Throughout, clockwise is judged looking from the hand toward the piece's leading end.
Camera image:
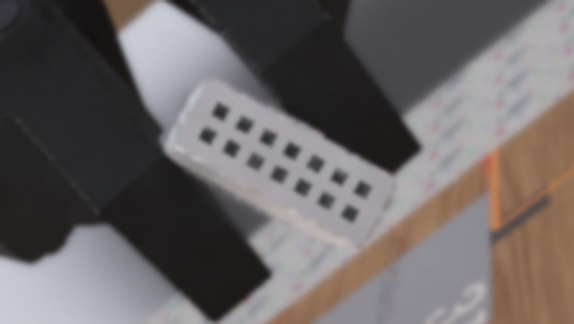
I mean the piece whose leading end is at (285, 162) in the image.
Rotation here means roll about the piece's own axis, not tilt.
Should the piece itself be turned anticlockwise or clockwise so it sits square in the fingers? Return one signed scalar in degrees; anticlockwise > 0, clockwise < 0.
21.1
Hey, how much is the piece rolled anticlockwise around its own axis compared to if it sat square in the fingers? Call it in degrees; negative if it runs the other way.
-21.1
